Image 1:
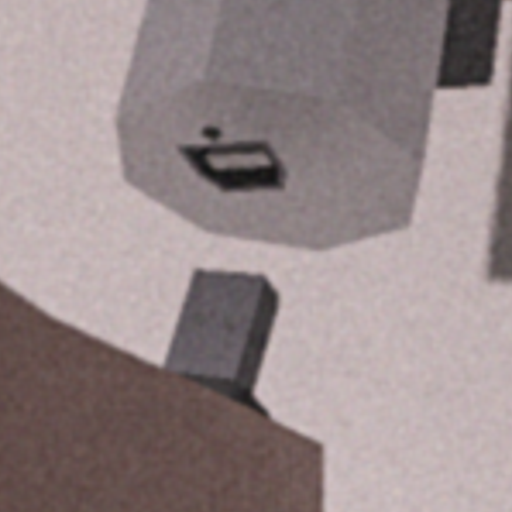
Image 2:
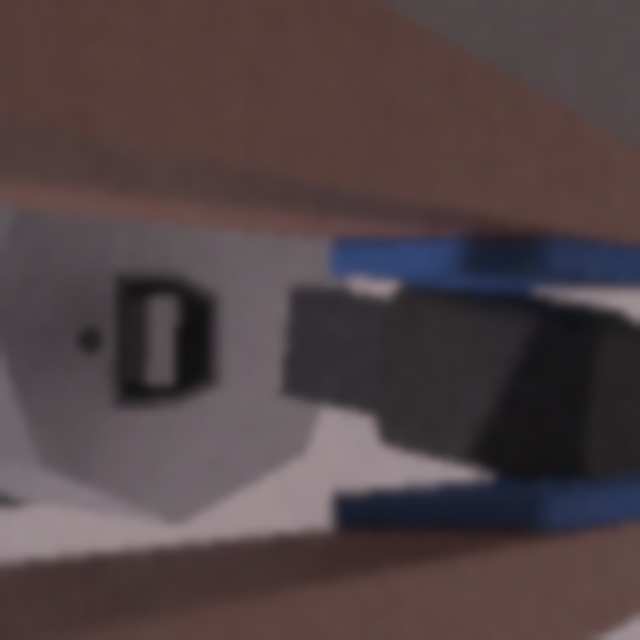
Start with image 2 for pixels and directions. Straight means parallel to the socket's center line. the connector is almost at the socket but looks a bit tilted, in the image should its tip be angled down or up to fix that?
its tip should be angled down.
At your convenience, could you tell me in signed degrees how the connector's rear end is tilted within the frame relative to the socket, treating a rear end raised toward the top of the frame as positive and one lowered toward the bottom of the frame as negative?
-6°
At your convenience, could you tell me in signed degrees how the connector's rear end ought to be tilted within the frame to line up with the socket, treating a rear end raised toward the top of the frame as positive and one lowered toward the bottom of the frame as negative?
+6°
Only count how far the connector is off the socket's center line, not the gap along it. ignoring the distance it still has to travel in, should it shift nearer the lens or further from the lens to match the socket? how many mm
nearer the lens, 5.7 mm
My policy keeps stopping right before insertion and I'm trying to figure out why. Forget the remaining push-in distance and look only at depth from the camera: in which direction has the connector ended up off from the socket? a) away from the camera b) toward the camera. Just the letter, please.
a
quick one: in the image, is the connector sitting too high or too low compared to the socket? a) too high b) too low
a
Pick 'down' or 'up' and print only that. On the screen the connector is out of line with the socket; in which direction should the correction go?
down
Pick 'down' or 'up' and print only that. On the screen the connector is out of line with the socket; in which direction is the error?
up
